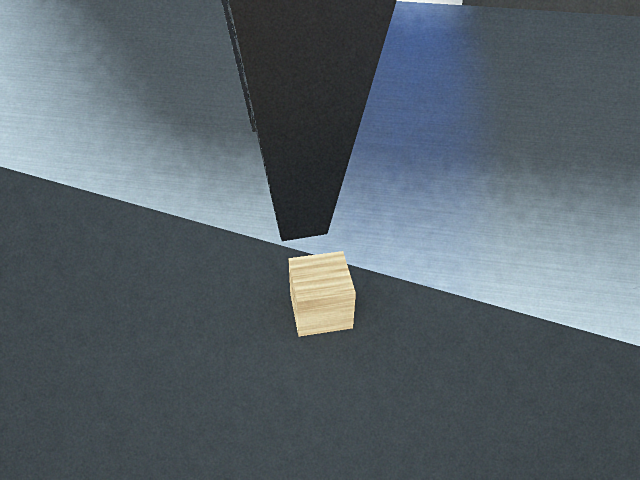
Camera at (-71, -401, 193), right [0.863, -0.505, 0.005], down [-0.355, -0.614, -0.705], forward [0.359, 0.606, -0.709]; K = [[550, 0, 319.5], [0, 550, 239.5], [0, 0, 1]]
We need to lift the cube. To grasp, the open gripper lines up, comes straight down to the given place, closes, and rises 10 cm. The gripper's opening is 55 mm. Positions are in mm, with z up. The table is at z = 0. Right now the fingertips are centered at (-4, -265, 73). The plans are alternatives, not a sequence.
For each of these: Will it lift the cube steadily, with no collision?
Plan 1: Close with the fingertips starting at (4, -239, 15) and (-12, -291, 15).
Yes
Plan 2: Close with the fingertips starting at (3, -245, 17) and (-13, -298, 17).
Yes
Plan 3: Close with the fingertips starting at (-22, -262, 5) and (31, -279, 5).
Yes
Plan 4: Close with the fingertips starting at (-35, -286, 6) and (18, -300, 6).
No
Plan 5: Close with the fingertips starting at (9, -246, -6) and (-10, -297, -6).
No
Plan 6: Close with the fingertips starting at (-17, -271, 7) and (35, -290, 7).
Yes
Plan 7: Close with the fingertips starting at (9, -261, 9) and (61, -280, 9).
No
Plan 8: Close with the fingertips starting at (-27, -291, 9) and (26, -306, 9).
No
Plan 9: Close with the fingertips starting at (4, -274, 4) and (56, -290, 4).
No
